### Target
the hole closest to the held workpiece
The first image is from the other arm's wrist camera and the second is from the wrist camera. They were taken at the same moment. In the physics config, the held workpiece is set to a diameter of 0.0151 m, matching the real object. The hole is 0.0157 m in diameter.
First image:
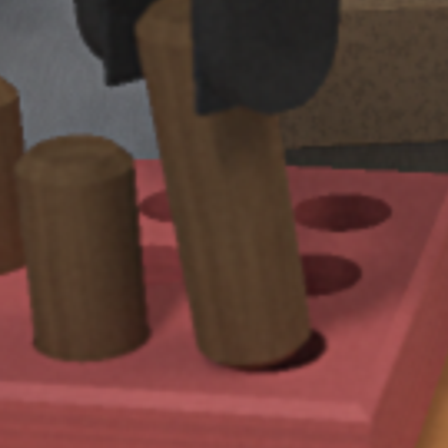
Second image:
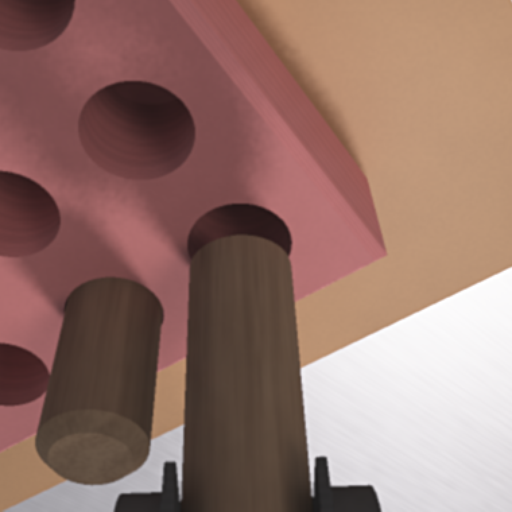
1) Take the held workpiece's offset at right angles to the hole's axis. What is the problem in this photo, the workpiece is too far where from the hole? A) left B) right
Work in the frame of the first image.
A
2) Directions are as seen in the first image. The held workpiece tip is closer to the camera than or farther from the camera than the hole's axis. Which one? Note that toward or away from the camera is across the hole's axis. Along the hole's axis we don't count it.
Closer
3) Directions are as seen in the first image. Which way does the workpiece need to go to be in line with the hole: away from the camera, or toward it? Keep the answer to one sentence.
It needs to go away from the camera.
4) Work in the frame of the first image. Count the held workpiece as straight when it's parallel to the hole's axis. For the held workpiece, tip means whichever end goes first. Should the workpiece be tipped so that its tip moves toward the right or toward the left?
Its tip should move toward the left.
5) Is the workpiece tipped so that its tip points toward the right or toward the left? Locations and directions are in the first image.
Its tip points toward the right.
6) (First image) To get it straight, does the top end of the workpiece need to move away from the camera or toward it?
Away
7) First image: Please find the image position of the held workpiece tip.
(256, 347)
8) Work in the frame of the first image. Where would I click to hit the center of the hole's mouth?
(268, 347)
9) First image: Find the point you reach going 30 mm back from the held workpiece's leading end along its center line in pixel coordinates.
(219, 141)
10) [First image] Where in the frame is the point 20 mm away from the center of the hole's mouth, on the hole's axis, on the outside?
(260, 206)
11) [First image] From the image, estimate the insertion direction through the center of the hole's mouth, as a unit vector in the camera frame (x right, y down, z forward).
[-0.01, 0.90, 0.44]
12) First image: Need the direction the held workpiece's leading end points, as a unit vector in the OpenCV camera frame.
[0.08, 0.84, 0.53]
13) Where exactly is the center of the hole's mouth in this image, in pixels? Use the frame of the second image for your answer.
(239, 245)
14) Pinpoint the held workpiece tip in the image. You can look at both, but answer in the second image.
(240, 260)
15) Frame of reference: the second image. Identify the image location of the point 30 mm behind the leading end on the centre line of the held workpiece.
(245, 445)
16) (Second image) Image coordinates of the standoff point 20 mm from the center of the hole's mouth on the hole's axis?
(242, 345)
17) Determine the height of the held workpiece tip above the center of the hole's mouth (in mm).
1 mm
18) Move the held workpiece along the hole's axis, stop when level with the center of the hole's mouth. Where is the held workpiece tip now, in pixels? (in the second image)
(240, 256)
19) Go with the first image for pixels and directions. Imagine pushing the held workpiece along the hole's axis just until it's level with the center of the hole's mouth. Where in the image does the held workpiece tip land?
(256, 352)
